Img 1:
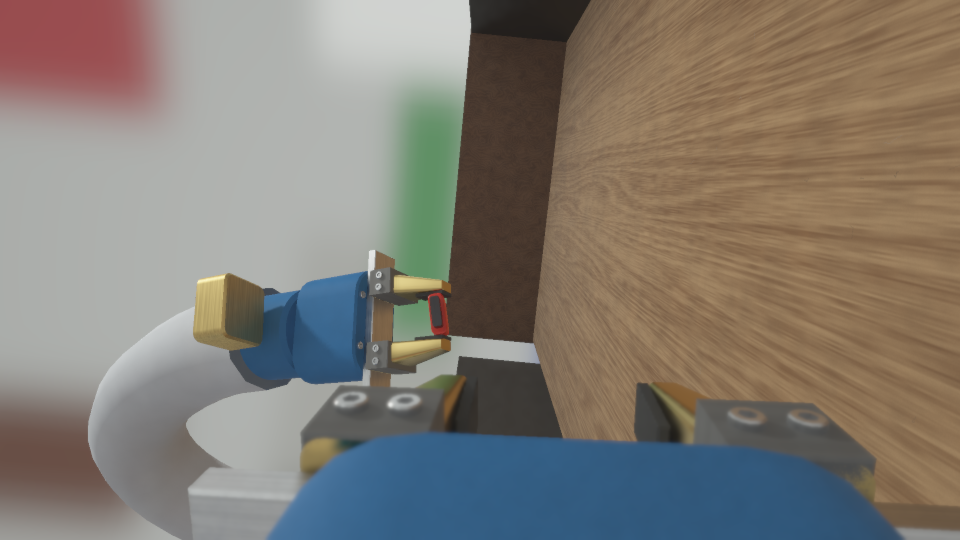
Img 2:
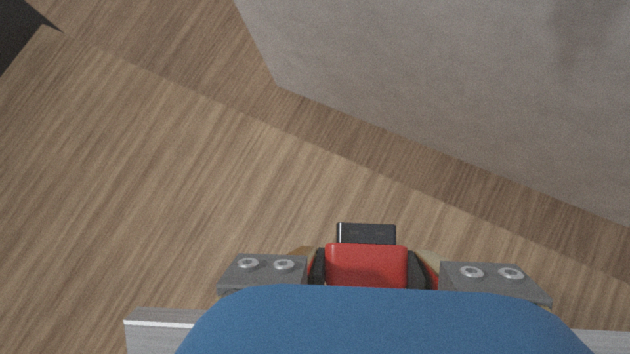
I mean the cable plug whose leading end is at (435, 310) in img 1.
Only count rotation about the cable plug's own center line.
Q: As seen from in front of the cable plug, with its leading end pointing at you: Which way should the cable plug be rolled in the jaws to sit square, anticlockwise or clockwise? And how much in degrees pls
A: Clockwise, 7°
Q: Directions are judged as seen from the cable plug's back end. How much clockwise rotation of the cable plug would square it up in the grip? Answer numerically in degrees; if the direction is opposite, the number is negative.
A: -7
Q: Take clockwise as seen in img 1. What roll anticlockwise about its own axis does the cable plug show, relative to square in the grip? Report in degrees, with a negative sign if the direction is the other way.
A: 7
